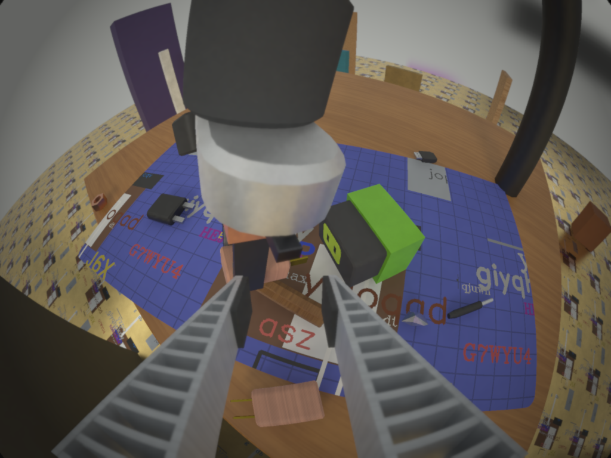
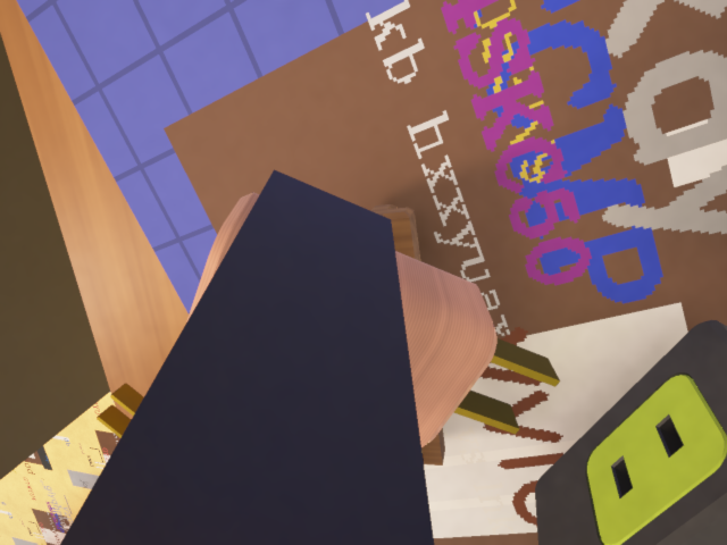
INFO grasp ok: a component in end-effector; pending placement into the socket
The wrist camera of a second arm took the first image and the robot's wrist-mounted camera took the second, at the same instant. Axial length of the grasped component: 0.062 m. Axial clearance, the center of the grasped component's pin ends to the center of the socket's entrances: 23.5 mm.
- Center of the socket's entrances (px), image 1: (331, 243)
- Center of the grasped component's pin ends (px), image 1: (304, 253)
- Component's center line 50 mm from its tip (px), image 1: (240, 265)
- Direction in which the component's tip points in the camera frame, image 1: [0.89, -0.14, 0.43]
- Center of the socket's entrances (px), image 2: (644, 456)
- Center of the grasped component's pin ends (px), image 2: (533, 396)
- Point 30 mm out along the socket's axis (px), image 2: (503, 374)
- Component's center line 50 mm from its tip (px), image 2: (279, 303)
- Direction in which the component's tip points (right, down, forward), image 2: [0.91, 0.36, 0.20]
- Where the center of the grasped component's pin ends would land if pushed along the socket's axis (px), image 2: (645, 462)
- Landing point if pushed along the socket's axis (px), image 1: (331, 243)
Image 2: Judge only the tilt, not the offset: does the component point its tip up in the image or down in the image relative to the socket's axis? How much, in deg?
Up, 9 degrees
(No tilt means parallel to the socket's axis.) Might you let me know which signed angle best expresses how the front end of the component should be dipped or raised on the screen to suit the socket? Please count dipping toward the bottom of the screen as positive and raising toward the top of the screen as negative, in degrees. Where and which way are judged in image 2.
+9°
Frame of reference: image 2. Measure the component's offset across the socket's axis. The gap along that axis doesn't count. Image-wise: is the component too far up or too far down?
Too far down
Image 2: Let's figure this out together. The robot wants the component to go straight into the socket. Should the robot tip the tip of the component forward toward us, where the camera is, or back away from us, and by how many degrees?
Forward toward us, 14 degrees.
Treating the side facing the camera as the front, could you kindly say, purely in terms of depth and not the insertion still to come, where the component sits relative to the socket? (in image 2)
In front of it
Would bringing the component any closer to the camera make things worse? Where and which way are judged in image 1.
Yes
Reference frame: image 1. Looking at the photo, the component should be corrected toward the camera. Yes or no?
No
